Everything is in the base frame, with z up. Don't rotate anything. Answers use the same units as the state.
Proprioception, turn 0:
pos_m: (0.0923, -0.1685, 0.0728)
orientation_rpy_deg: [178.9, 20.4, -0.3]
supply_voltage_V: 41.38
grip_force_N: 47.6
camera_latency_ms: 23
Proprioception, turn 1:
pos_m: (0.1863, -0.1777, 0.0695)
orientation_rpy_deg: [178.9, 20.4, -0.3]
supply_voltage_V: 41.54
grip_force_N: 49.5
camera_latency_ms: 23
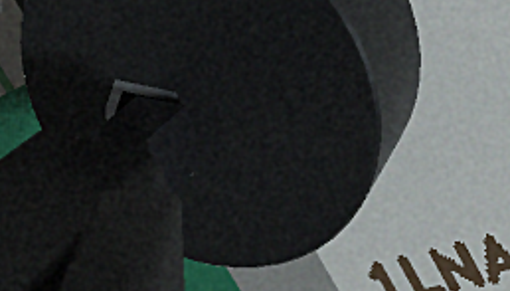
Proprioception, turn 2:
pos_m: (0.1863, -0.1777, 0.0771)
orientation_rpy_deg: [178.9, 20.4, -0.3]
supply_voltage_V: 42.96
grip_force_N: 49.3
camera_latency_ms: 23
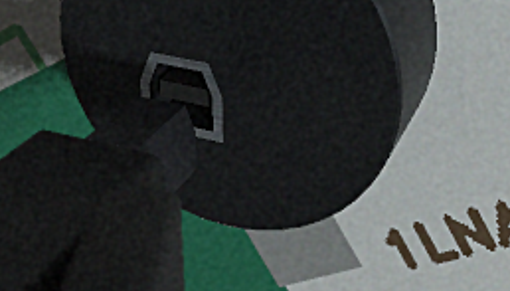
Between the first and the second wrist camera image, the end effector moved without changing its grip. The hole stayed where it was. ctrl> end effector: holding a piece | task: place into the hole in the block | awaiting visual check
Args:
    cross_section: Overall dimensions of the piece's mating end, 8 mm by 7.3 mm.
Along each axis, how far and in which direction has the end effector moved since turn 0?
(0.0940, -0.0092, 0.0043)
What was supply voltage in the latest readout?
42.96 V
